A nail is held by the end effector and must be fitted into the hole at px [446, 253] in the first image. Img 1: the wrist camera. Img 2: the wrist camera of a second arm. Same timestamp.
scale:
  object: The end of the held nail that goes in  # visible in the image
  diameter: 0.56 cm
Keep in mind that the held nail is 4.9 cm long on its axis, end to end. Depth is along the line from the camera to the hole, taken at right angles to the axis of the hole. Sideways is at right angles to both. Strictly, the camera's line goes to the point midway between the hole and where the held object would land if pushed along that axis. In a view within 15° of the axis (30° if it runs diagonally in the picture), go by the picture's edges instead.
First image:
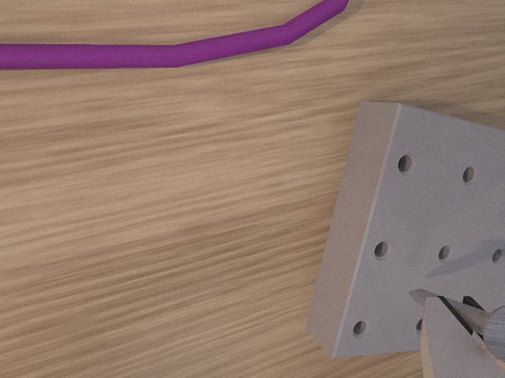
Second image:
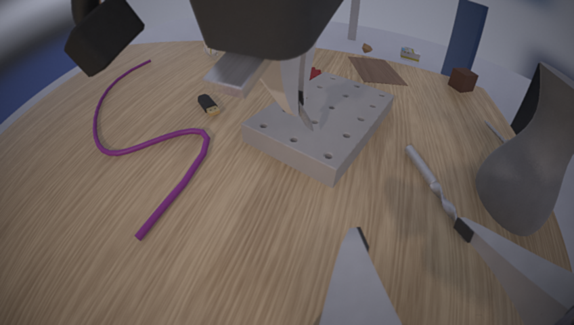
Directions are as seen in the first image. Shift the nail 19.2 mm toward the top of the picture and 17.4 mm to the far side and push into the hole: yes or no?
No. Tilt the nail's tail end 8 degrees toward the bottom of the picture and 27 degrees to the far side, pivoting on its tip. Then make that move, and push it straight in.
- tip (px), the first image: (409, 292)
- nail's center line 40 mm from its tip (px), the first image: (485, 323)
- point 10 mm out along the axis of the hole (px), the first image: (469, 264)
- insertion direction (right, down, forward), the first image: [-0.35, -0.25, 0.90]
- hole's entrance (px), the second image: (314, 121)
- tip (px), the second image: (313, 131)
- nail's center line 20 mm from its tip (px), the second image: (302, 113)
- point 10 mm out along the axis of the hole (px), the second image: (315, 111)
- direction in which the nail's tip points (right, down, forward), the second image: [0.44, 0.56, 0.70]
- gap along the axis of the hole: 8.4 mm
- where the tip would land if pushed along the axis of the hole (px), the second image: (312, 139)
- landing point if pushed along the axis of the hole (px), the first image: (392, 281)
